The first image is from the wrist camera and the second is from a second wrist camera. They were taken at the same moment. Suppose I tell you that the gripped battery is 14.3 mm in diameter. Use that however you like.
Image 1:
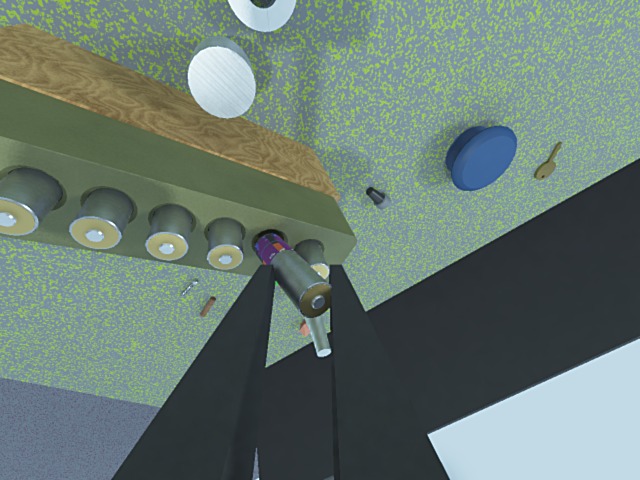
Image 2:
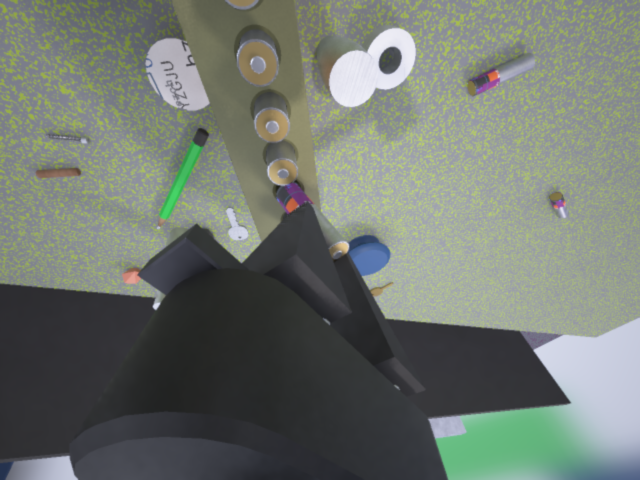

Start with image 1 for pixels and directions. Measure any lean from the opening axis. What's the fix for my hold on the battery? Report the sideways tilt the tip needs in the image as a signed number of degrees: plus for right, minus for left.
15.0°

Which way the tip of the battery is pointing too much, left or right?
It points too much to the left.

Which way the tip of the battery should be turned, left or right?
It should be turned to the right.

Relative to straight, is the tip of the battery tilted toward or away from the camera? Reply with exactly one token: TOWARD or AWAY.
AWAY

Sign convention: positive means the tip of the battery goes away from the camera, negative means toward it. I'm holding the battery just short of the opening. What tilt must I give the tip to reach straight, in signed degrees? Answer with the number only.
-15.5

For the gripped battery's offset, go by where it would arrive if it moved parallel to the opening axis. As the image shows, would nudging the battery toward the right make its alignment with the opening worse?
No

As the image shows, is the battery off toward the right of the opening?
No

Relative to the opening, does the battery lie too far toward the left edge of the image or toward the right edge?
It lies too far toward the left edge.
